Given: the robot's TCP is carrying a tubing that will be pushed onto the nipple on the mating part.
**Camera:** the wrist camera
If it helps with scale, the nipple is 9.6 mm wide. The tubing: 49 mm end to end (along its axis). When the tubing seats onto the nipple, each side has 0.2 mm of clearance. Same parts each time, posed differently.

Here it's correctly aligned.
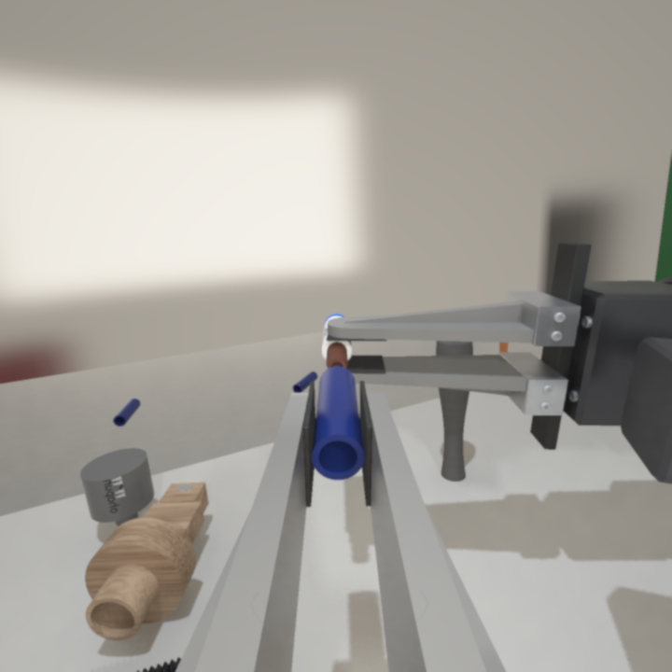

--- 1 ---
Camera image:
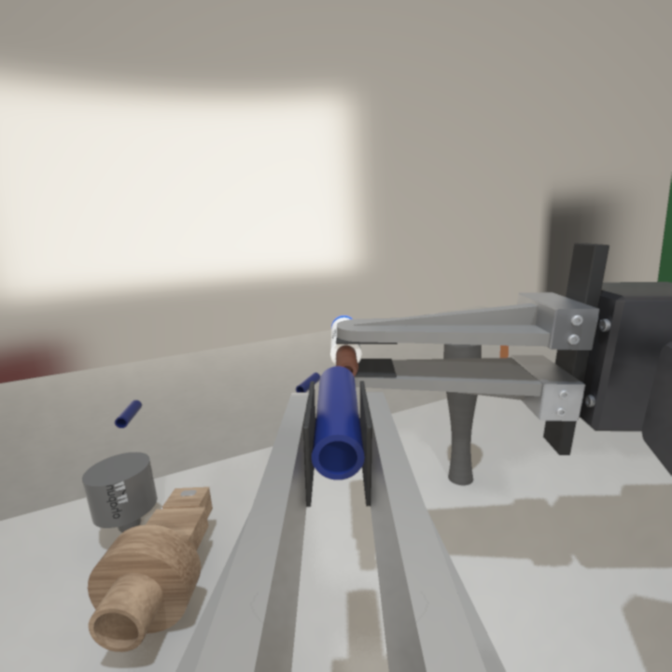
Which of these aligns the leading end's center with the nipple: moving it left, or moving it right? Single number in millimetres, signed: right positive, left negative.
4.2
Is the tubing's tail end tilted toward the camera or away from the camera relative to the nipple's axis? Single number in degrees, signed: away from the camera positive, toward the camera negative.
0.0
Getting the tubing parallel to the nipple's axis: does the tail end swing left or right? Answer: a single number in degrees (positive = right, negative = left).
0.0
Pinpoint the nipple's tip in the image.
[347, 371]

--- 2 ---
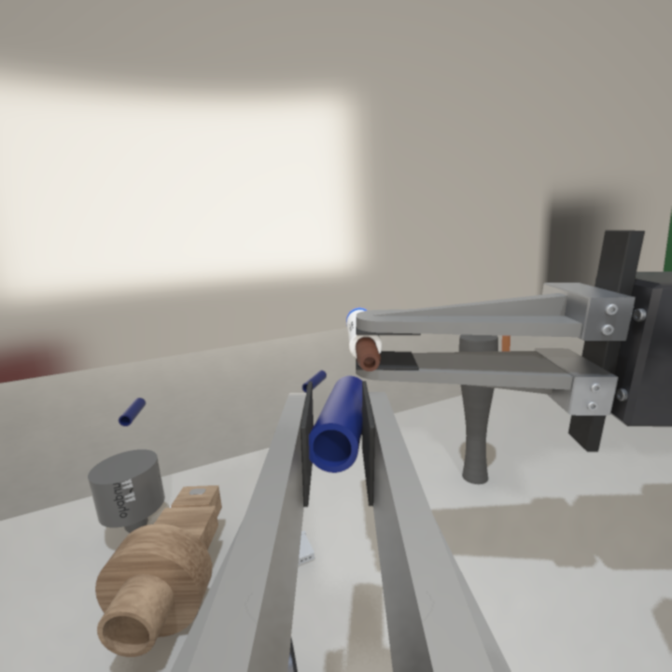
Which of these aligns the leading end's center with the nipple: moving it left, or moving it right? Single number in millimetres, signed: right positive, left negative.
9.1
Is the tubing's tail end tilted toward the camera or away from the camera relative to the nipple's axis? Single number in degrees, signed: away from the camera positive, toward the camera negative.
-9.0
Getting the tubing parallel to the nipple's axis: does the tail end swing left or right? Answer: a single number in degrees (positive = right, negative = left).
6.4
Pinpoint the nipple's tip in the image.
[369, 362]

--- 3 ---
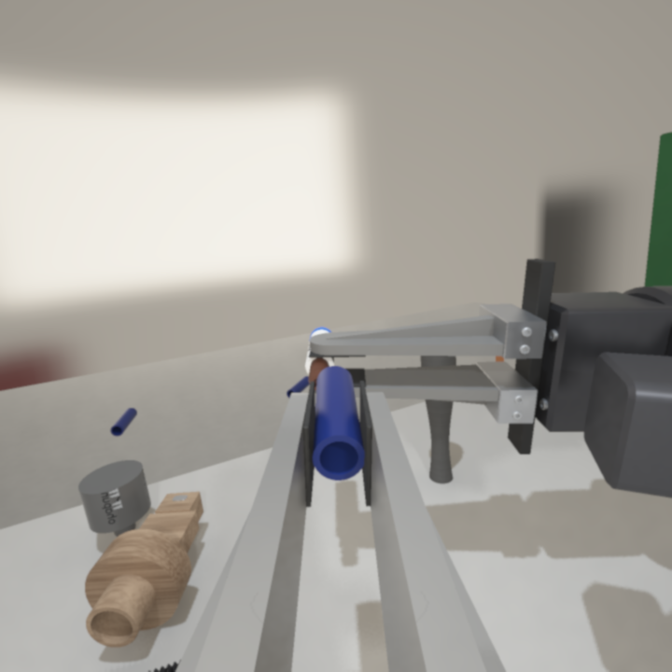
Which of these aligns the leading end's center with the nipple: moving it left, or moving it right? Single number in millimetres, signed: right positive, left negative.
-6.7
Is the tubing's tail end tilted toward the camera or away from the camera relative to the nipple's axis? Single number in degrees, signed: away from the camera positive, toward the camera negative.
0.2
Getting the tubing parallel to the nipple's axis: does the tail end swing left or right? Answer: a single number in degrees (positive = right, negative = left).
-0.8
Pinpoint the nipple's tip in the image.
[318, 383]

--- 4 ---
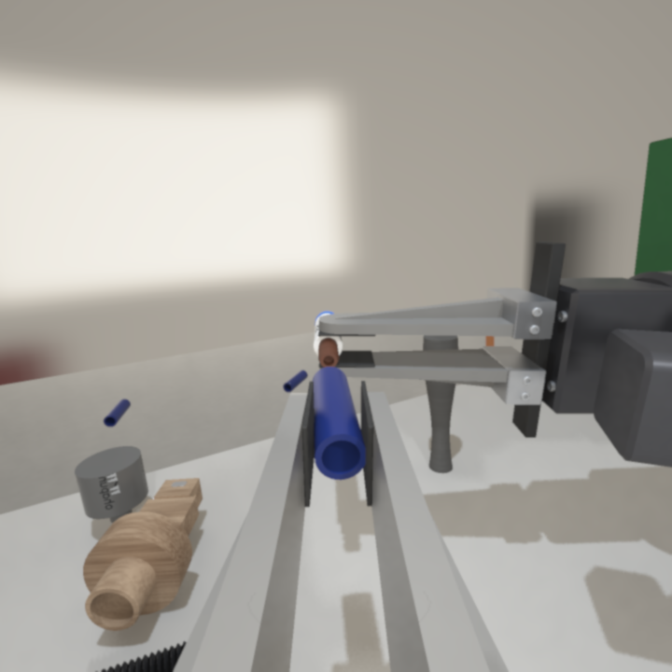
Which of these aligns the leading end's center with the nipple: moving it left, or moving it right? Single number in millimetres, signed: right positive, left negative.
0.0
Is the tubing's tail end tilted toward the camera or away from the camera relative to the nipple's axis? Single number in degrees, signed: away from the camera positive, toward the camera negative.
-0.1
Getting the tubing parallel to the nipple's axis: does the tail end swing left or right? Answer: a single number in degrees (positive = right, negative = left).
-2.5
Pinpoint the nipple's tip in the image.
[328, 360]

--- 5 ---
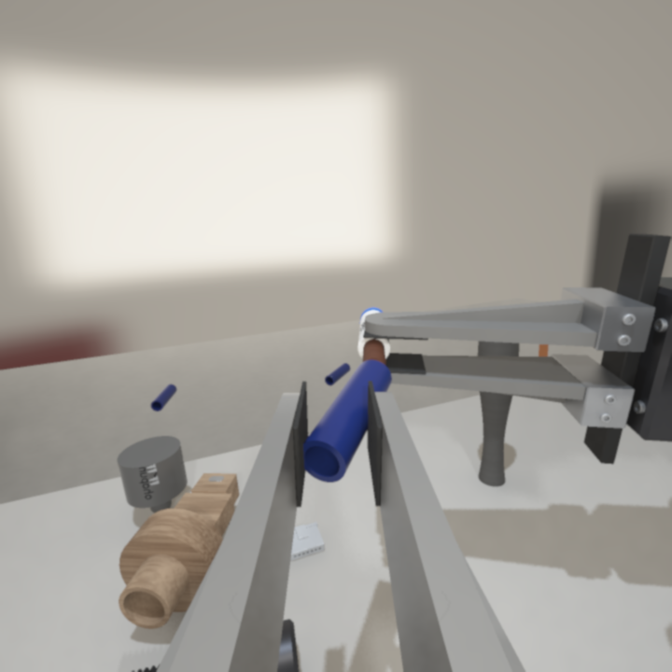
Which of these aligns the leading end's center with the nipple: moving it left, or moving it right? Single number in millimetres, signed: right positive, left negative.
0.1
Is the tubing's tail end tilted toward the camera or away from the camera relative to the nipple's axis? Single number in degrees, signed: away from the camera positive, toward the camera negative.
4.9
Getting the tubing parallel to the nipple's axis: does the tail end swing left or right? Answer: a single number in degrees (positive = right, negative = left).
17.0
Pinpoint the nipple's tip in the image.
[374, 366]

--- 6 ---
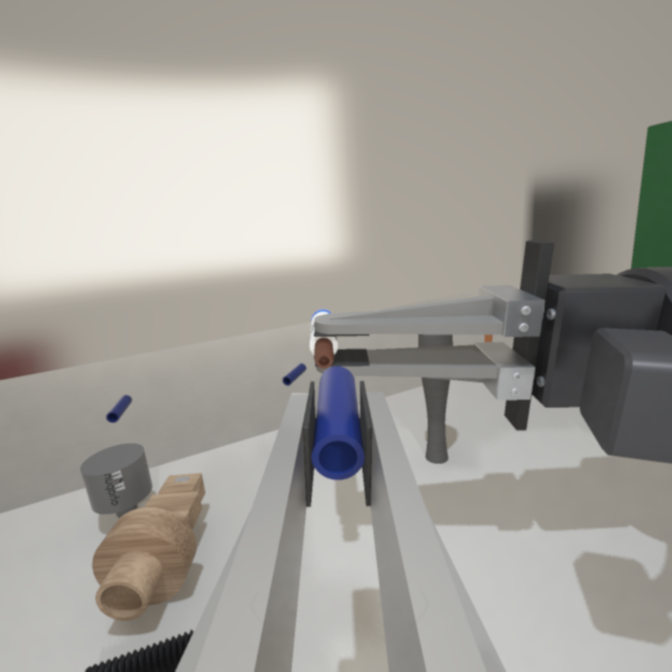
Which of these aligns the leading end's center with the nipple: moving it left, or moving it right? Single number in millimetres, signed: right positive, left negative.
-4.9
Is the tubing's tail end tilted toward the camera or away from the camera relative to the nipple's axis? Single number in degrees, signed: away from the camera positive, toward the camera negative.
-1.6
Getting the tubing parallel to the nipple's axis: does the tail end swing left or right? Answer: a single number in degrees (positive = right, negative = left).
2.1
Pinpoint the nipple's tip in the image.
[324, 361]

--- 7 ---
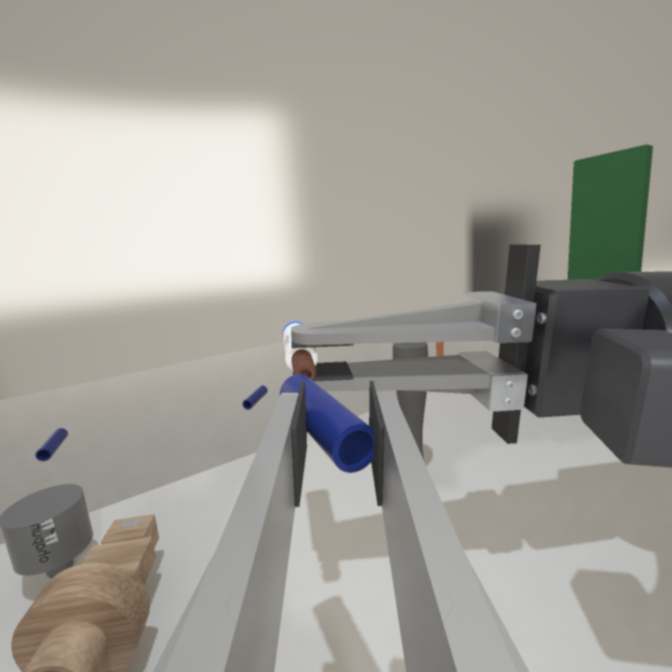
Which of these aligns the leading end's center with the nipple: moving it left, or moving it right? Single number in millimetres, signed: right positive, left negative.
4.5
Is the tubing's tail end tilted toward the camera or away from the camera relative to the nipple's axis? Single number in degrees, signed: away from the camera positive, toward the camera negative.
-0.6
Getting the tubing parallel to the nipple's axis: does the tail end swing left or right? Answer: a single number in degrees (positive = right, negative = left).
-15.3
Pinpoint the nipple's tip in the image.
[305, 374]
